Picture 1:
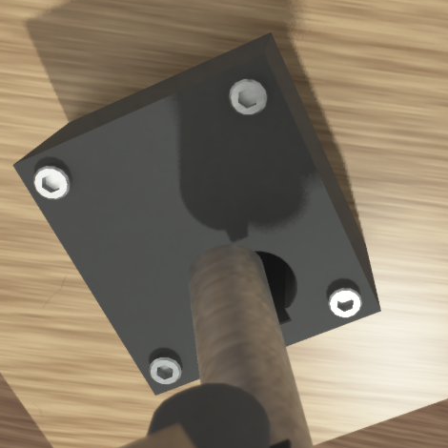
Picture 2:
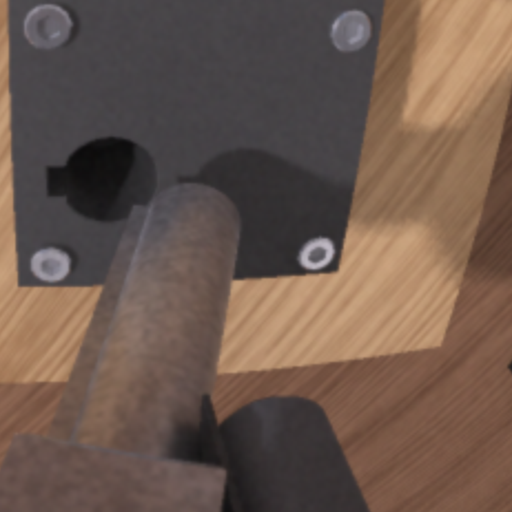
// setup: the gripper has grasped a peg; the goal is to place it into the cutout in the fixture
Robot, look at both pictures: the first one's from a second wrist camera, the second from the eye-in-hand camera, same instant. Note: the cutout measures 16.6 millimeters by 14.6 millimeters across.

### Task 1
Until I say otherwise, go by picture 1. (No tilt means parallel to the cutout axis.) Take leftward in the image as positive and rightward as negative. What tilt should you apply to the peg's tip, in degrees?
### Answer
-15.6°
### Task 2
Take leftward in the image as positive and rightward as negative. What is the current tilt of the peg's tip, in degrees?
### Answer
15.6°
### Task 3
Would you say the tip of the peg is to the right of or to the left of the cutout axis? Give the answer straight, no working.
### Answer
Left
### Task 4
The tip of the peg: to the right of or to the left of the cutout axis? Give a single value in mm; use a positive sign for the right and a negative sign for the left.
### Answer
-6.0
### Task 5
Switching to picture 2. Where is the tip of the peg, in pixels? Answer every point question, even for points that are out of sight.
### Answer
(194, 221)
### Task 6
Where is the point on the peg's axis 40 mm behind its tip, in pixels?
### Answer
(131, 465)
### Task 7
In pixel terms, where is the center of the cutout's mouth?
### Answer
(110, 181)
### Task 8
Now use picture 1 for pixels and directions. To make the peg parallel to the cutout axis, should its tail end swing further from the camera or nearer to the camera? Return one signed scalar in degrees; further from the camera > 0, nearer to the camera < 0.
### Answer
-11.8
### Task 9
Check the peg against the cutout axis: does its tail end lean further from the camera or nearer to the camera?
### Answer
Further
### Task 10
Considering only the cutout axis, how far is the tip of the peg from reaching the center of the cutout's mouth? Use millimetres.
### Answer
12.5 mm
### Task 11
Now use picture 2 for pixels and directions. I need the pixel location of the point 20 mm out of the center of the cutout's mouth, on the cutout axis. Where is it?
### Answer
(122, 255)
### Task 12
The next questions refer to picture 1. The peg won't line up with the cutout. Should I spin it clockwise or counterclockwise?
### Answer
Spin it 2.1° clockwise.
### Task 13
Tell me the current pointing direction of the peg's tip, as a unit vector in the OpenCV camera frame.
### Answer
[-0.23, -0.53, 0.82]
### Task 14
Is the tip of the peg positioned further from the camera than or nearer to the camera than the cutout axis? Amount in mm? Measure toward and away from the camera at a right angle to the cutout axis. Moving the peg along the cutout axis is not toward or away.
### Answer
Nearer, 8.7 mm
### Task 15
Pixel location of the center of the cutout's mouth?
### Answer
(258, 286)
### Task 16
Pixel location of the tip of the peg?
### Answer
(225, 274)
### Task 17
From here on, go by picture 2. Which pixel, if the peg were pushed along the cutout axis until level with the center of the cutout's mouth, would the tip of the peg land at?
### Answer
(179, 179)
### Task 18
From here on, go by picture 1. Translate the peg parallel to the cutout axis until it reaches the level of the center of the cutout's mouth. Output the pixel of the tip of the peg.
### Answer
(233, 240)
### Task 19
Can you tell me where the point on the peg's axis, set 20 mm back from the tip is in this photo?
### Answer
(245, 370)
